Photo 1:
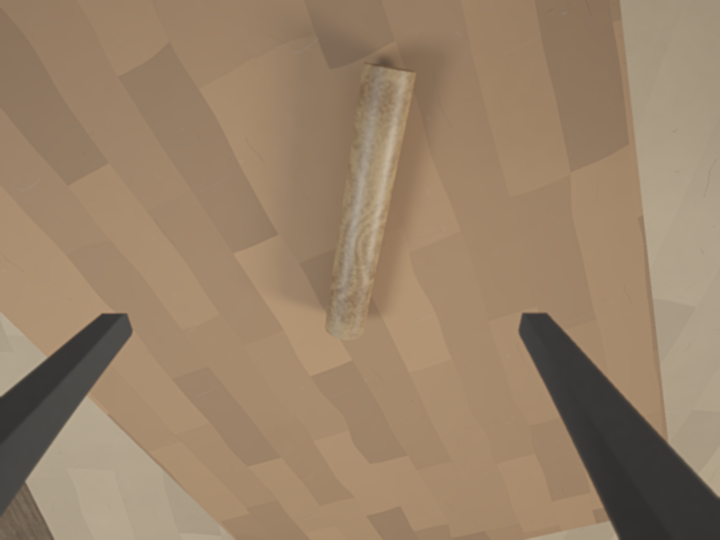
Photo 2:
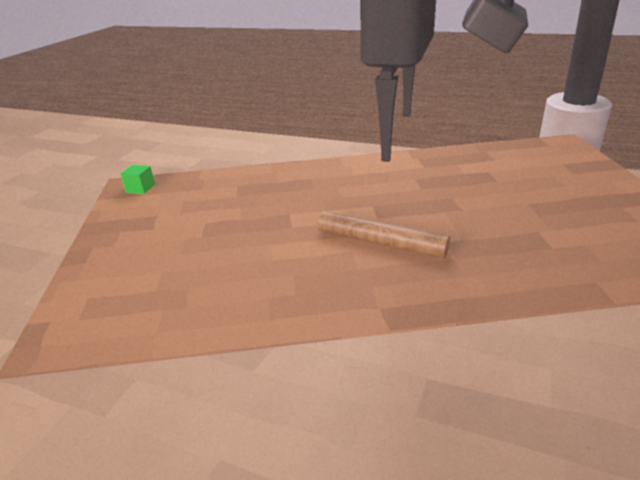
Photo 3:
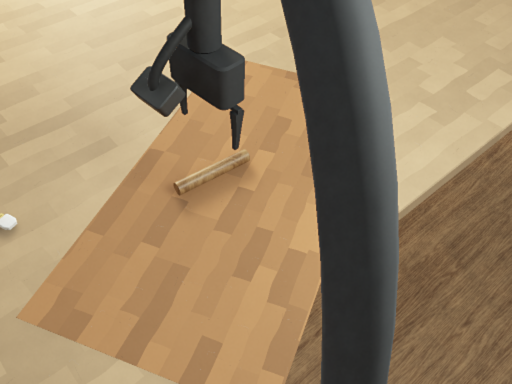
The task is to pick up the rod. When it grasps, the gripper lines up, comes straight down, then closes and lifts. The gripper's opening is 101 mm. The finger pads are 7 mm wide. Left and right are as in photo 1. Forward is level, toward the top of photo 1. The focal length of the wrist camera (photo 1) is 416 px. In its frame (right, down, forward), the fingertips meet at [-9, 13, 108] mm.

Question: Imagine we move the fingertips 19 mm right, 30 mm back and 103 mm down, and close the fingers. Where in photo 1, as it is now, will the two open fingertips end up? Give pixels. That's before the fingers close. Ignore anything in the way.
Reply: [280, 250] and [478, 250]

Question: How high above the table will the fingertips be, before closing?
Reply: 7 mm

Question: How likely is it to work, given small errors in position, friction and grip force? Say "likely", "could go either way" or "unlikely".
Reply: likely

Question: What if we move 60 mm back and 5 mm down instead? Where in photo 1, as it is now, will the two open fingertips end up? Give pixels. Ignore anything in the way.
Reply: [184, 457] and [482, 457]

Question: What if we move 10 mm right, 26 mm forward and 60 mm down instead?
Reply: [219, 160] and [505, 159]

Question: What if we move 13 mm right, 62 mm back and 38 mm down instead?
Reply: [246, 390] and [492, 390]

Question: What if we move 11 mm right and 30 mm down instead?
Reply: [208, 267] and [523, 266]

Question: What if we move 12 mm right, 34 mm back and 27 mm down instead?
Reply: [225, 354] and [511, 354]

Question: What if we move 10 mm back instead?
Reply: [139, 353] and [513, 353]

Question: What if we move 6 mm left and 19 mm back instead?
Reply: [126, 375] and [485, 375]
